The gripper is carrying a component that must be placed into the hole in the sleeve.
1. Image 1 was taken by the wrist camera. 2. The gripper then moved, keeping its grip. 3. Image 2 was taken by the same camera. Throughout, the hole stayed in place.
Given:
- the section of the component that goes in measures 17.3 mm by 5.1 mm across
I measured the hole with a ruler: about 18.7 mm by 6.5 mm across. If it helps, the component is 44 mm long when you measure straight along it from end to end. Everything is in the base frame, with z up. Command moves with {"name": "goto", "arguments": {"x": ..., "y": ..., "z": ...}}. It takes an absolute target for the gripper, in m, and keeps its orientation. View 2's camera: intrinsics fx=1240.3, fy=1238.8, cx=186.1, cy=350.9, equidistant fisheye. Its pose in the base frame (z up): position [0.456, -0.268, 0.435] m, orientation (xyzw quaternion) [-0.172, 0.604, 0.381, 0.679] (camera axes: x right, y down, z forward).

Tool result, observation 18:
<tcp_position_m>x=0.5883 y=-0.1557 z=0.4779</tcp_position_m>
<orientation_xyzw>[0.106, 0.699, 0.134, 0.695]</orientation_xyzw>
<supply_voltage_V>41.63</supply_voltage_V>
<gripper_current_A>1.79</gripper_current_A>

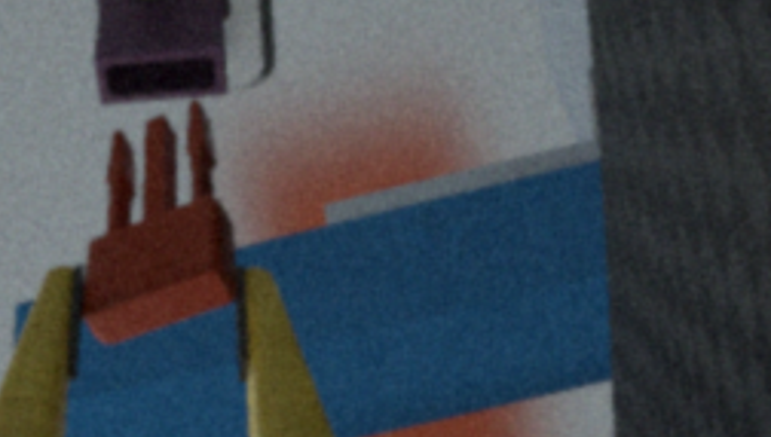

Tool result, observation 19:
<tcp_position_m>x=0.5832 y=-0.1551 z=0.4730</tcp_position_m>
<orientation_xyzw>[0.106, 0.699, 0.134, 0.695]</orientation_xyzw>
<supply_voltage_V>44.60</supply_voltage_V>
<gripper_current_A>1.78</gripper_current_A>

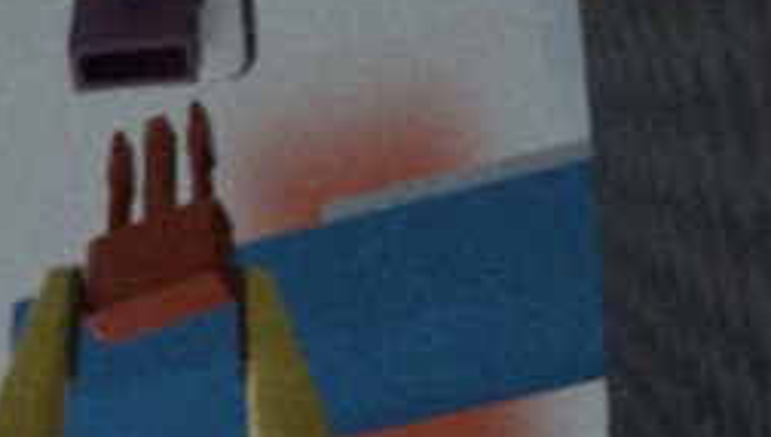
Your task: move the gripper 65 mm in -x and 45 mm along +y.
{"name": "goto", "arguments": {"x": 0.5182, "y": -0.1101, "z": 0.4730}}
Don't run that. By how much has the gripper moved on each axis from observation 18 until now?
x=-0.0051 y=0.0006 z=-0.0049
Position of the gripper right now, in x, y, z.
x=0.5832 y=-0.1551 z=0.4730
